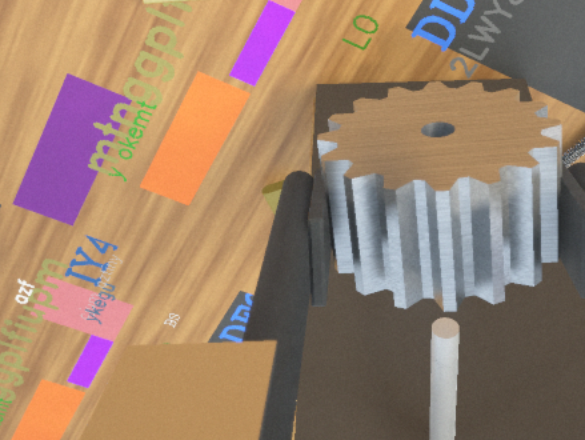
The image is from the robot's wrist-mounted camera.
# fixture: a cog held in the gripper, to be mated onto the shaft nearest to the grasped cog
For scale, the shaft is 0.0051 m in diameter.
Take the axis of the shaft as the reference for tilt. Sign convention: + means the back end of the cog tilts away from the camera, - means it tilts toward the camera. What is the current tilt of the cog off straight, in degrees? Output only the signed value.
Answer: +8

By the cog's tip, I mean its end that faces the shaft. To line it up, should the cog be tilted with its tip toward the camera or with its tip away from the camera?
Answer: Tilt it 8° with its tip away from the camera.

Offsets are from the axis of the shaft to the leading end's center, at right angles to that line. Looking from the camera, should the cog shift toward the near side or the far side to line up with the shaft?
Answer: Far side

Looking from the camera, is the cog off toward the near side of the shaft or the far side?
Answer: Near side

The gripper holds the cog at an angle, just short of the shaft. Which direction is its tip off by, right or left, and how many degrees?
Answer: Right, 5 degrees

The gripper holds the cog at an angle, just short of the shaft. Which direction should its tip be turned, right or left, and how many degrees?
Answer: Left, 5 degrees
